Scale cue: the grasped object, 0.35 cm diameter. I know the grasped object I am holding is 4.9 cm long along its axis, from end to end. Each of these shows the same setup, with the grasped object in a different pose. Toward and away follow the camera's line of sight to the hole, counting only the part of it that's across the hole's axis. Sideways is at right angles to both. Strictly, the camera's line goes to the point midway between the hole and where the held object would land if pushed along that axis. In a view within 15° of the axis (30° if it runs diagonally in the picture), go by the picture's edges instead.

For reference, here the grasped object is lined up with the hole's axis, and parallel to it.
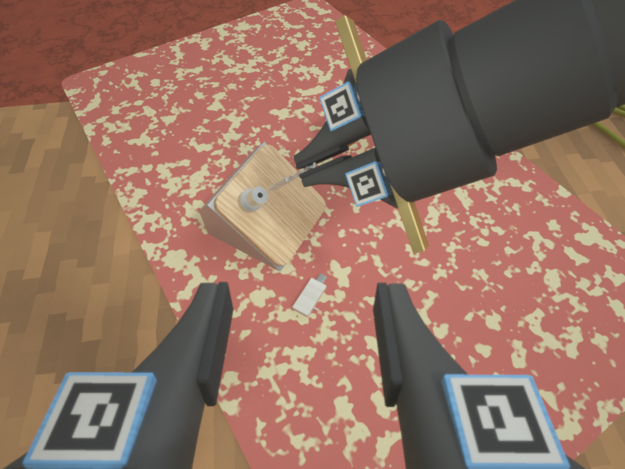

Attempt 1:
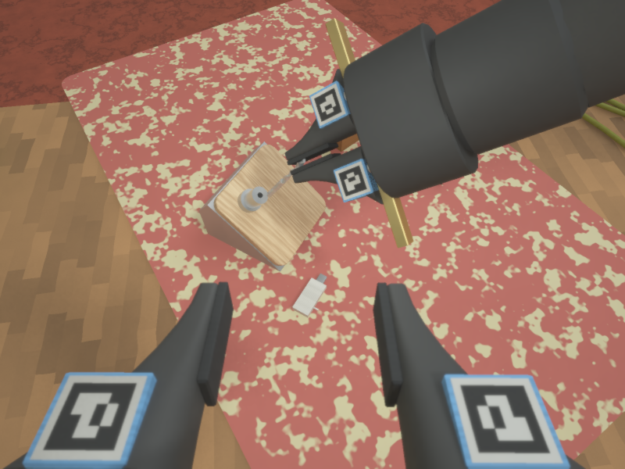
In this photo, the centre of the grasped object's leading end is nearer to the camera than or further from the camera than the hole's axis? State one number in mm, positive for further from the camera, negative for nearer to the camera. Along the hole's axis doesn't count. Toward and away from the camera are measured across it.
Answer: +1
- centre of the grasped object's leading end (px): (268, 195)
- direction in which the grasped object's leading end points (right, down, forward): [-0.48, 0.31, 0.82]

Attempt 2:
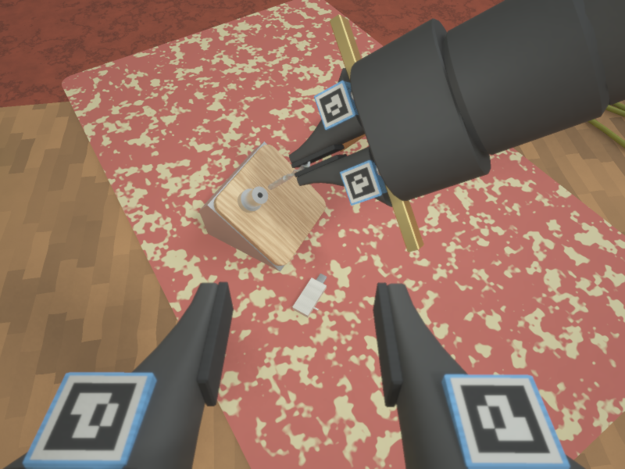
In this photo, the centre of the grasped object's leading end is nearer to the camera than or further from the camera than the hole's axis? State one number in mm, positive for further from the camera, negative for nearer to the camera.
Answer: +1
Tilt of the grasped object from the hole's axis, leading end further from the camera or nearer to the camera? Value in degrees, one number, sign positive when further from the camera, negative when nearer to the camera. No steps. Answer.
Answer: +3.2
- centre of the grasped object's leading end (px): (270, 187)
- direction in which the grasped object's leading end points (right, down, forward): [-0.50, 0.15, 0.85]

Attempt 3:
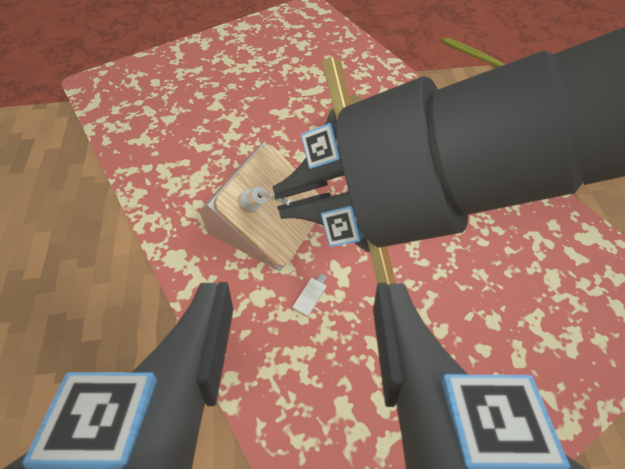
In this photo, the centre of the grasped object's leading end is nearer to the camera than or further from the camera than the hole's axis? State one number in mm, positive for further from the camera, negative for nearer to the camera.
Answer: -3
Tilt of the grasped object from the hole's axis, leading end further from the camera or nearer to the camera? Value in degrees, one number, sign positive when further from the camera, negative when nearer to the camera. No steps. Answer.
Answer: +17.8
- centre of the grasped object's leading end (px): (261, 193)
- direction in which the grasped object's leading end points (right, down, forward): [-0.40, -0.18, 0.90]

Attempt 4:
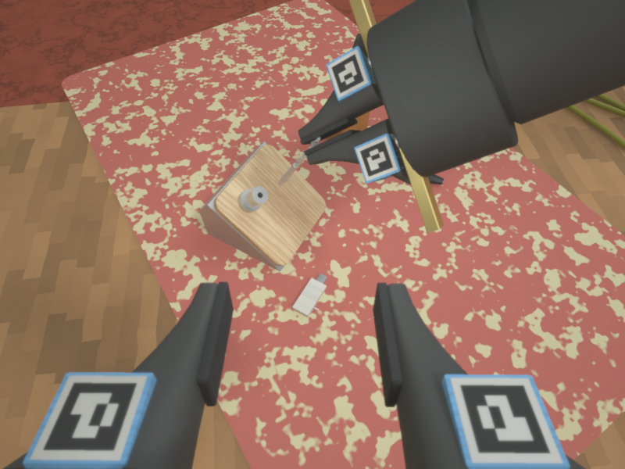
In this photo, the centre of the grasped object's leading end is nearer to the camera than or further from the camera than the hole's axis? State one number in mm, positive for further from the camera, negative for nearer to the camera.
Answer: -1
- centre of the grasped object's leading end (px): (280, 183)
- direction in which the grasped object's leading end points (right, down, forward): [-0.45, 0.35, 0.83]

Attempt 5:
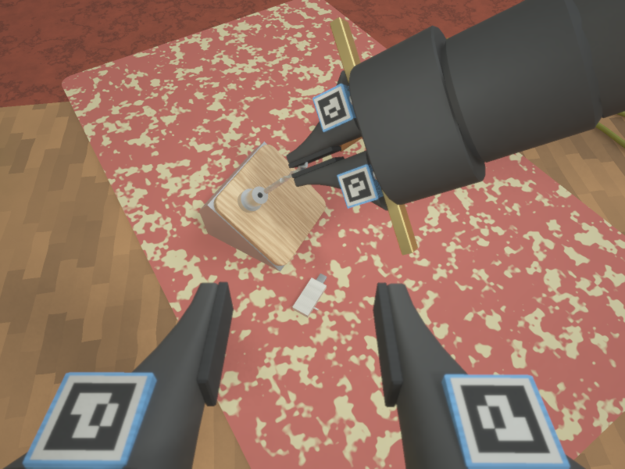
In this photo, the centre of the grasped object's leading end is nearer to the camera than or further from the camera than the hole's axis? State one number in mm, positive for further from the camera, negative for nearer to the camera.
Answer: -2
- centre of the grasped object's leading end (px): (266, 191)
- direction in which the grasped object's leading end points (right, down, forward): [-0.53, 0.20, 0.83]

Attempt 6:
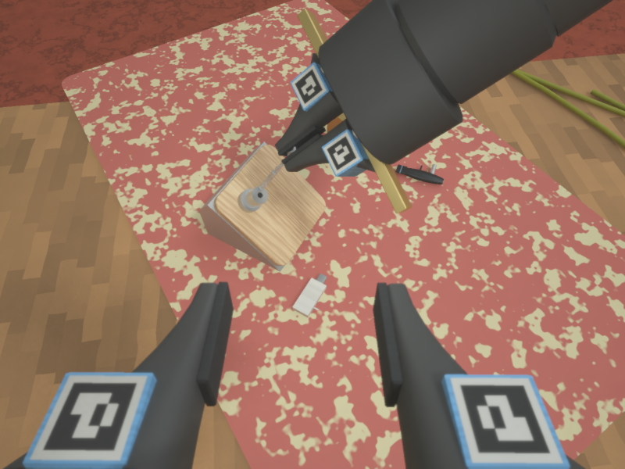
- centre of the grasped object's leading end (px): (261, 187)
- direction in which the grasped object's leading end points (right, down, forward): [-0.47, 0.34, 0.81]

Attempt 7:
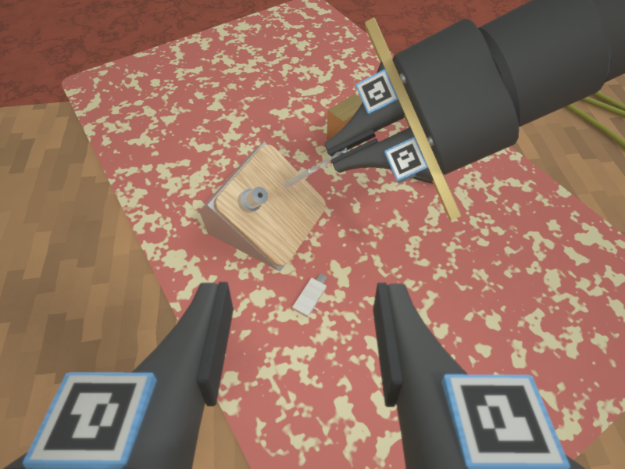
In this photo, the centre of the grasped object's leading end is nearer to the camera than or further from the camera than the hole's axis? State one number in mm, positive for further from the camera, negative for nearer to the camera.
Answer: +8
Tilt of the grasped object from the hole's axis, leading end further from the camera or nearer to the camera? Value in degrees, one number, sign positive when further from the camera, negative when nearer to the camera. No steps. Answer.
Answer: -19.1
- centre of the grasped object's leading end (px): (285, 185)
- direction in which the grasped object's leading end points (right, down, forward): [-0.73, 0.33, 0.60]
